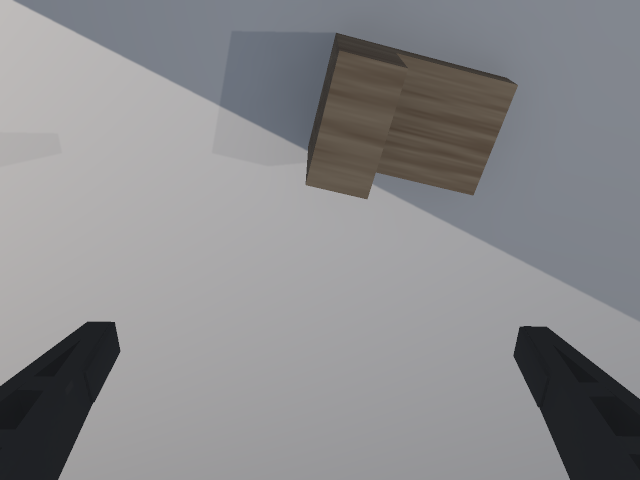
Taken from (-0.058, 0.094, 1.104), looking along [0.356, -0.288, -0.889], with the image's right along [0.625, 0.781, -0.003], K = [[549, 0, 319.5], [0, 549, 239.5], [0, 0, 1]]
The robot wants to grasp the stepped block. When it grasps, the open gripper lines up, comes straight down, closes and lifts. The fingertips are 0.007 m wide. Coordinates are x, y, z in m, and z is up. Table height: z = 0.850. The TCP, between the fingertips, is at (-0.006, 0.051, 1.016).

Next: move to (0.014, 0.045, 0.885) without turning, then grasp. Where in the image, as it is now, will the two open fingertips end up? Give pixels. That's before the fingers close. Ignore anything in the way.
(244, 184) and (429, 186)

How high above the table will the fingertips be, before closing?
0.035 m

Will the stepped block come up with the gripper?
No
